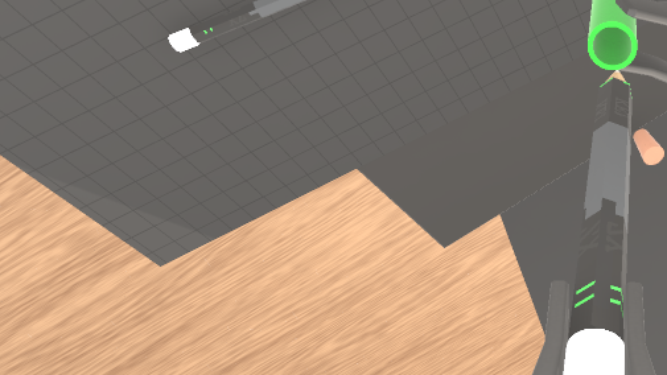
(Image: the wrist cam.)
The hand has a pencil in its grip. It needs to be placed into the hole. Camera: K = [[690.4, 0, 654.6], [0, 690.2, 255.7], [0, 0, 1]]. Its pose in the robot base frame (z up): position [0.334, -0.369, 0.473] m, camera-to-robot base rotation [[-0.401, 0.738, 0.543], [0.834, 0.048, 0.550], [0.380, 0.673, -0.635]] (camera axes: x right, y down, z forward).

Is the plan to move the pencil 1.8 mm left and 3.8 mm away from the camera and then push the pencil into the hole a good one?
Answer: No. That move goes the wrong way. Move the pencil 1.8 mm left and 3.8 mm towards the camera. Then push it straight in.
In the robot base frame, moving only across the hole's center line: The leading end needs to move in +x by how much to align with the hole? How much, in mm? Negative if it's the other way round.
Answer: -3.0
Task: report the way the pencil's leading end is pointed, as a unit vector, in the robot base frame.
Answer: [-0.04, 0.39, -0.92]
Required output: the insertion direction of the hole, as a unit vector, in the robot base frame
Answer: [0.00, 0.38, -0.93]
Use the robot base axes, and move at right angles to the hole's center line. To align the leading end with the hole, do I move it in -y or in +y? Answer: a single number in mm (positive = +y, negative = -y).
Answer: -2.8
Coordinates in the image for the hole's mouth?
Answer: [612, 46]
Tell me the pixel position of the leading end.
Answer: [617, 71]
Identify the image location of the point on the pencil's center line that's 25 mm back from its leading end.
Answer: [614, 106]
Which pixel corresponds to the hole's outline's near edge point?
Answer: [612, 26]
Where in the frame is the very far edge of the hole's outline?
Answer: [611, 65]
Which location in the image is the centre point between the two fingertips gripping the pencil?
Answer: [596, 302]
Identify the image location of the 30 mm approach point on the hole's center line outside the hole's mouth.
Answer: [611, 83]
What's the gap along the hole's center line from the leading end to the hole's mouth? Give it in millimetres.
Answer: 11.4 mm
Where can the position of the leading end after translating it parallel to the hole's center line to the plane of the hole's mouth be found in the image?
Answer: [617, 57]
